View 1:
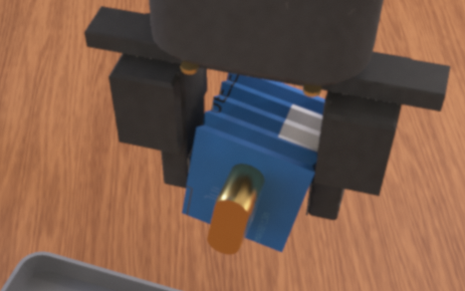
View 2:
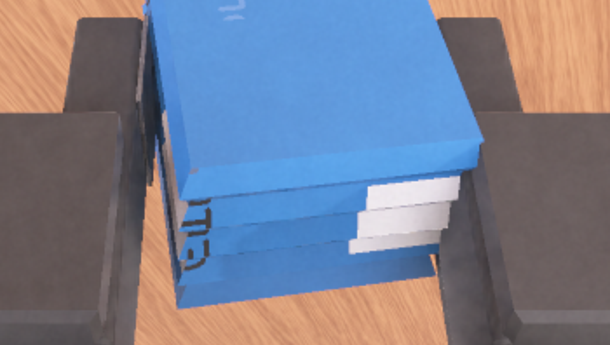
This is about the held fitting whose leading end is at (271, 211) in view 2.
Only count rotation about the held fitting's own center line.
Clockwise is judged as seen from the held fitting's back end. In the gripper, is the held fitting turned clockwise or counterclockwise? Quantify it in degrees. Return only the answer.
10° counterclockwise
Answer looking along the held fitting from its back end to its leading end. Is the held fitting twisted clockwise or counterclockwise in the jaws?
Counterclockwise
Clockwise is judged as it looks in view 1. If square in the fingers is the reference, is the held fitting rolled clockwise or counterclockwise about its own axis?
Clockwise
